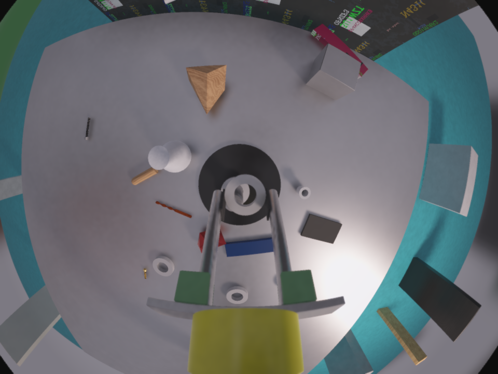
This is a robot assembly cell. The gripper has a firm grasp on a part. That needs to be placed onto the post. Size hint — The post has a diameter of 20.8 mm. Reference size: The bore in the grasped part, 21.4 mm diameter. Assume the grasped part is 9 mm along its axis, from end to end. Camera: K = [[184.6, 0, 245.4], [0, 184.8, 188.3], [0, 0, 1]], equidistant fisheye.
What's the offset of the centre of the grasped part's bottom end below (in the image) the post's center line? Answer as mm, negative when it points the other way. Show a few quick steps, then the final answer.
Leading end at (245, 193), post at (233, 202)
Gap along the axis ≈ 10.5 mm
Pushed straight on, it lands at (245, 191)
Its miss has a component of 10.8 px up in the image
Scale that way ≈ 0.94 px/mm
Offset = 10.8 / 0.94 = 11.5 mm
Answer: -11.5
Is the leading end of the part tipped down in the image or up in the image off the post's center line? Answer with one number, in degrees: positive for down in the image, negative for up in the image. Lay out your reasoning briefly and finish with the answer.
Leading end at (245, 193)
10 mm back along its center line: (245, 195)
If it were straight, that would be at (245, 196)
The difference has a component of 0.7 px up in the image
At about 1.06 px/mm, that's 0.7 / 1.06 = 0.7 mm
Its tail end leans asin(0.7 / 10) = 4° that way, so its leading end points down in the image
Answer: 4
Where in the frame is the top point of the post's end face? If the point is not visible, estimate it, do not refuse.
(233, 194)
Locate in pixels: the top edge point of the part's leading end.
(245, 174)
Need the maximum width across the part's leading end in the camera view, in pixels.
39 px
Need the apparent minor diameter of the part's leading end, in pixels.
38 px
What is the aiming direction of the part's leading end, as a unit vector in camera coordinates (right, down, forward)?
[0.00, -0.13, 0.99]
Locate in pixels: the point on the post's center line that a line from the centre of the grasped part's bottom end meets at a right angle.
(232, 205)
